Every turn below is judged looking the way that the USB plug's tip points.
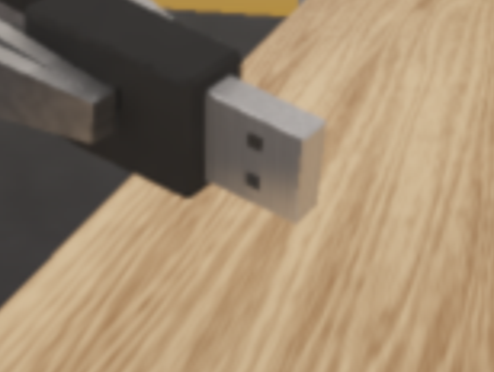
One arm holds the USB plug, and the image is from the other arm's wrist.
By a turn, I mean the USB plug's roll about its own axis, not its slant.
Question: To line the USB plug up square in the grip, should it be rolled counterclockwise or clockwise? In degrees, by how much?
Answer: 4.3 degrees counterclockwise
